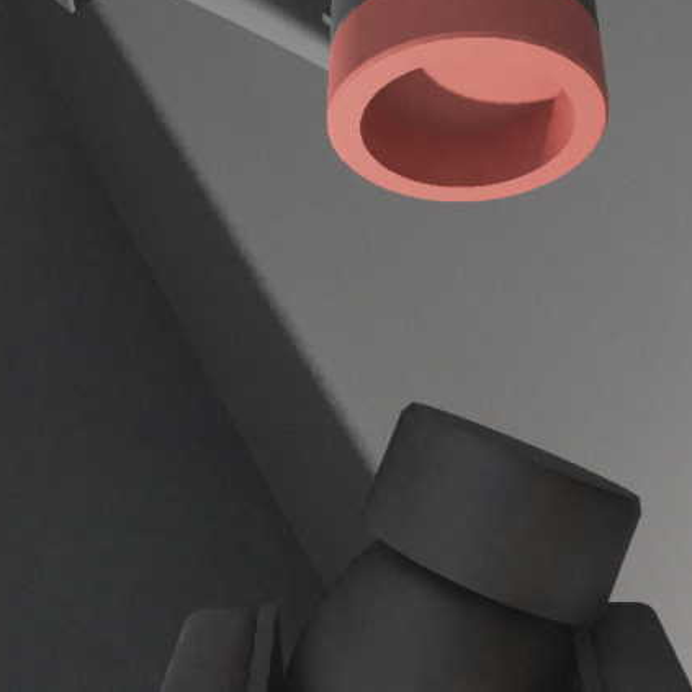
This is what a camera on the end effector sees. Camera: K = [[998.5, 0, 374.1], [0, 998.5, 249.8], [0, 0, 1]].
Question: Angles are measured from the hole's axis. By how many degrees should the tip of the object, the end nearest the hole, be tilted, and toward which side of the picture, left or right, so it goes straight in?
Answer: 25° to the left
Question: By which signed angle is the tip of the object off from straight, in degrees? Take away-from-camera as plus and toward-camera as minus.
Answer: -22°
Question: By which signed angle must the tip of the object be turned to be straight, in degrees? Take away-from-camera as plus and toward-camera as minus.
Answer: +22°
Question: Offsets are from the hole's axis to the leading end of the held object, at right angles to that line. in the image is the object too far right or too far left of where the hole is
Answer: too far right
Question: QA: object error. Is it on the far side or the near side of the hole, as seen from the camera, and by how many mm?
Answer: Near side, 1.0 mm
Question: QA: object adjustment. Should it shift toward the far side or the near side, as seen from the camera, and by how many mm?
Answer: Far side, 1.0 mm
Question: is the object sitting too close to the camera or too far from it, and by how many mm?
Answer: too close to the camera, 1.0 mm
